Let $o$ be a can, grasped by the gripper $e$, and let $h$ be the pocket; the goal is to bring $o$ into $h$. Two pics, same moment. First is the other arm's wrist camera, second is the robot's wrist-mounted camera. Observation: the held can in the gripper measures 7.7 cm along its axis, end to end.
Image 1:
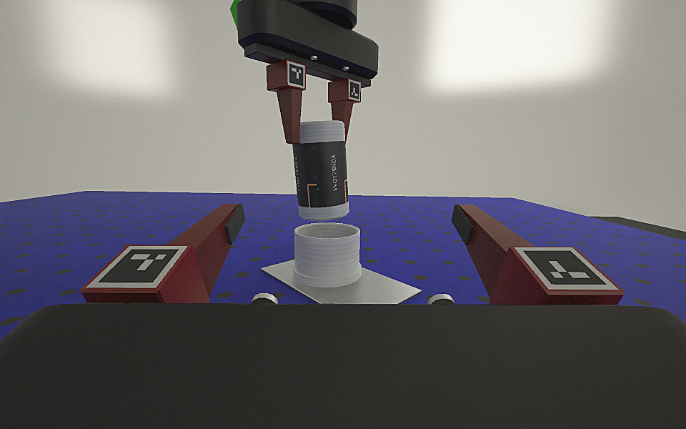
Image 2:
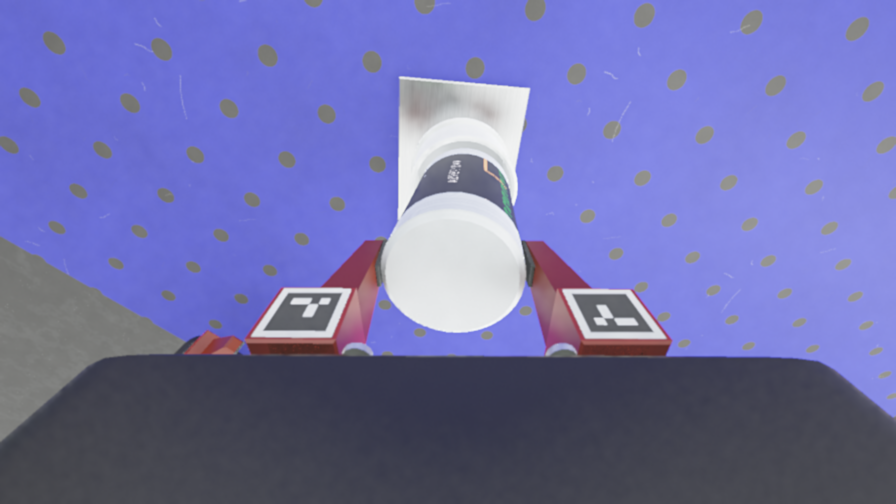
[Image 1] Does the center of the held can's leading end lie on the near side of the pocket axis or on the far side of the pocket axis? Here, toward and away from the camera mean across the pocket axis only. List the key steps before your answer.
Image 1: leading end at (324, 214), pocket at (327, 229)
Image 2: leading end at (464, 192), pocket at (462, 191)
Let g be the gap along the axis, d the offset away from image 1's camera, and s the offset to the right in image 1
s ≈ -2.7 mm
In image 1 it looks 13.0 mm out along the axis: 0.97 g + 0.25 d = 13.0
In image 2 it looks 0.6 mm across the axis (right is positive): 0.78 d + 0.63 s = 0.6
Solving: g = 12.6 mm, d = 3.0 mm
So: Far side
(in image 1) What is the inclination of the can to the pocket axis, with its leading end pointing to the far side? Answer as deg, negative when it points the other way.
3
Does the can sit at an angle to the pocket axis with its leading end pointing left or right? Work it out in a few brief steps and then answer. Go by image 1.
Leading end at (324, 214)
50 mm back along its center line: (319, 156)
If it were straight, that would be at (324, 156)
The difference has a component of 4.5 px left
At about 1.2 px/mm, that's 4.5 / 1.2 = 3.8 mm
Its tail end leans asin(3.8 / 50) = 4° that way, so its leading end points right
So: Right
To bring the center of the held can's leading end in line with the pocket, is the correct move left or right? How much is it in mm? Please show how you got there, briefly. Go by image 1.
Leading end at (324, 214), pocket at (327, 229)
Gap along the axis ≈ 12.6 mm
Pushed straight in, it lands at (324, 228)
Its miss has a component of 3.1 px left
Scale that way ≈ 1.15 px/mm
Offset = 3.1 / 1.15 = 2.7 mm
So: 2.7 mm right
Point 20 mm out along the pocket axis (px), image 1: (327, 207)
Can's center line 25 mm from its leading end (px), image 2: (461, 212)
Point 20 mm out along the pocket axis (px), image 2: (464, 206)
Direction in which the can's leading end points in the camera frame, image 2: [0.09, -0.49, 0.87]
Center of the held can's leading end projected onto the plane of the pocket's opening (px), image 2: (463, 184)
